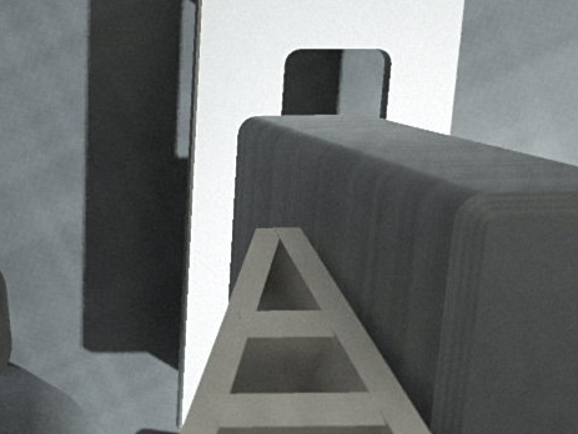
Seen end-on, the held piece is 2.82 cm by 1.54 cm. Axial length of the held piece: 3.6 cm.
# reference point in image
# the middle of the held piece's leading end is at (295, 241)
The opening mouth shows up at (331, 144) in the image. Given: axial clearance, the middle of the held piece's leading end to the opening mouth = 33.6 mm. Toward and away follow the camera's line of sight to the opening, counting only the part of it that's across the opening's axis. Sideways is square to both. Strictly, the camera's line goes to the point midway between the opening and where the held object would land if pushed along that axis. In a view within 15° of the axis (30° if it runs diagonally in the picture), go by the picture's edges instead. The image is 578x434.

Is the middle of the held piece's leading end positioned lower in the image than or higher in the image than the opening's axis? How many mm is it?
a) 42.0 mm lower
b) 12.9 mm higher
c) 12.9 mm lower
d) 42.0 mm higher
c
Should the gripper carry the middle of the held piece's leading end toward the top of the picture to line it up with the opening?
Yes
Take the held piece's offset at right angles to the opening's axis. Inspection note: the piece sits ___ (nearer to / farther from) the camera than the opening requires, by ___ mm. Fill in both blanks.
Nearer to, 14.8 mm
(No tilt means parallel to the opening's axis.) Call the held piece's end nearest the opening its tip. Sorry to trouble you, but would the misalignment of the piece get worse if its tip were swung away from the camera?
No
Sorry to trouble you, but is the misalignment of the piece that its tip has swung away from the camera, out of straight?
No
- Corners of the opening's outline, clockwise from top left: (285, 48), (393, 48), (375, 235), (272, 236)
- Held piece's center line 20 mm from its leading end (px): (407, 314)
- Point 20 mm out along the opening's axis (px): (404, 171)
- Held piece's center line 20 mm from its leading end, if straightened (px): (395, 314)
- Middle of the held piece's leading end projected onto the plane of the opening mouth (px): (205, 175)
